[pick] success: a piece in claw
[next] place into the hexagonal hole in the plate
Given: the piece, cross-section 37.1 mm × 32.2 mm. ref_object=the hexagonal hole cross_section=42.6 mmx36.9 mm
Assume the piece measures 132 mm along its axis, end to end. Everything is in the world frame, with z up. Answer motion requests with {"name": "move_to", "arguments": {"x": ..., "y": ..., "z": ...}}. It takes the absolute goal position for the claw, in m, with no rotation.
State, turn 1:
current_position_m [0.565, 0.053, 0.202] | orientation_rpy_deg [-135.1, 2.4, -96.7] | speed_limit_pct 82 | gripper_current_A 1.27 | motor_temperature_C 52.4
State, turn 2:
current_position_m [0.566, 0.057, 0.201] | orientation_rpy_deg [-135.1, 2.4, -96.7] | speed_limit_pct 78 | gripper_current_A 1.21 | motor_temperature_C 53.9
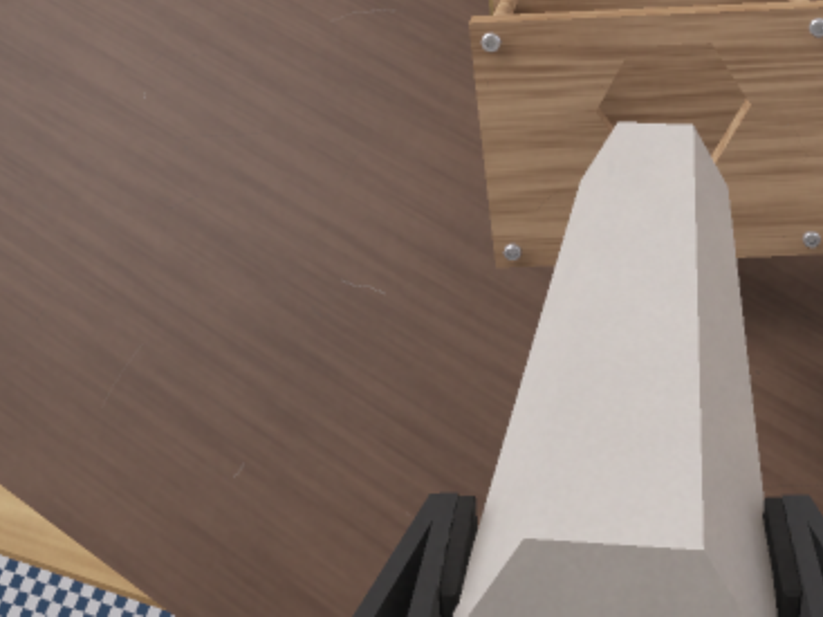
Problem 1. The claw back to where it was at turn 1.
{"name": "move_to", "arguments": {"x": 0.565, "y": 0.053, "z": 0.202}}

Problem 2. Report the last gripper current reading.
1.21 A
